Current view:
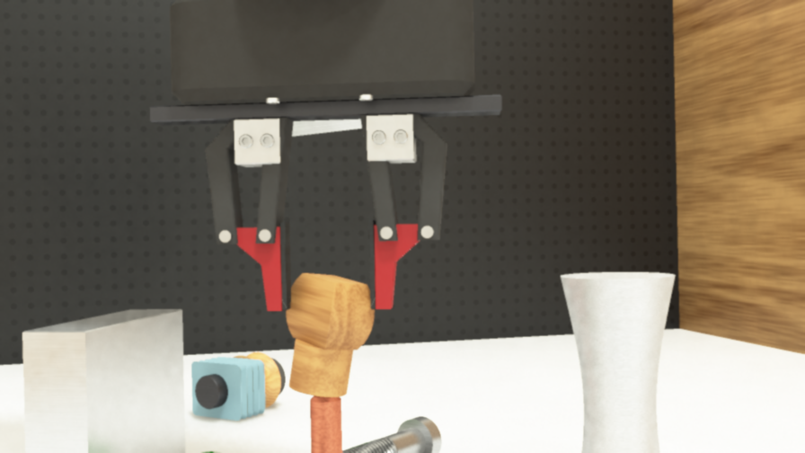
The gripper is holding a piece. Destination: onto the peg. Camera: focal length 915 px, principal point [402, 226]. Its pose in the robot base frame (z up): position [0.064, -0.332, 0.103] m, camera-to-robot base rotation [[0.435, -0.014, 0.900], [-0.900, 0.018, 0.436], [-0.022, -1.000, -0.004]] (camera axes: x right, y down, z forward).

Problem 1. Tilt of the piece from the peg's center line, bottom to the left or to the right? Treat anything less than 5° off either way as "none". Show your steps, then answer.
Bottom at [317, 389]
30 mm back along its center line: [329, 312]
If it were straight, that would be at [316, 311]
The difference has a component of 13.5 px to the right
At about 2.64 px/mm, that's 13.5 / 2.64 = 5.1 mm
Its top leans asin(5.1 / 30) = 10° that way, so its bottom points to the left
Answer: left
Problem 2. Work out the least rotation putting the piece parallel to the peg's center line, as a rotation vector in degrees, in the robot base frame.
[-10, -3, 0]
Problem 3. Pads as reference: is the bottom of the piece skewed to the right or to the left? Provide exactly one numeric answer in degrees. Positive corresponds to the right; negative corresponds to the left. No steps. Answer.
-10
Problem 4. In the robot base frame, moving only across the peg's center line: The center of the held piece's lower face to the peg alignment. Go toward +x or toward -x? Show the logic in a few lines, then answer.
Move to the right ≈ 3.0 mm, along [0.52, -0.86, 0.00]
Move away from the viewer ≈ 34.1 mm, along [0.86, 0.52, 0.00]
x: 3.0 × 0.52 + 34.1 × 0.86 = 30.9 mm
Answer: +x
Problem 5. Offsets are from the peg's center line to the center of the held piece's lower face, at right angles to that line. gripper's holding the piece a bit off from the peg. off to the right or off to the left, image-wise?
to the left
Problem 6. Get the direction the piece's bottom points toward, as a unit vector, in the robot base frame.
[-0.05, 0.17, -0.98]
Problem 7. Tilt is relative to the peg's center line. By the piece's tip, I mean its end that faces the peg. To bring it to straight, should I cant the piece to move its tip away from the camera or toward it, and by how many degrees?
Tip toward the camera, 2°
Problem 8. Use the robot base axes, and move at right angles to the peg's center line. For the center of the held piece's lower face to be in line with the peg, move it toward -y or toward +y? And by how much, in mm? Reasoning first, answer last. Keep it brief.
Move to the right ≈ 3.0 mm, along [0.52, -0.86, 0.00]
Move away from the viewer ≈ 34.1 mm, along [0.86, 0.52, 0.00]
y: 3.0 × -0.86 + 34.1 × 0.52 = 15.2 mm
Answer: +y, 15.2 mm
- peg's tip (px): [325, 395]
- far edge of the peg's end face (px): [325, 393]
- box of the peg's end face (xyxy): [313, 393, 337, 397]
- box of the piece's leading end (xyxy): [288, 382, 346, 397]
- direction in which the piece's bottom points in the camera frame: [-0.15, 0.99, 0.03]
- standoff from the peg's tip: 8.7 mm
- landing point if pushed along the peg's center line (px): [318, 412]
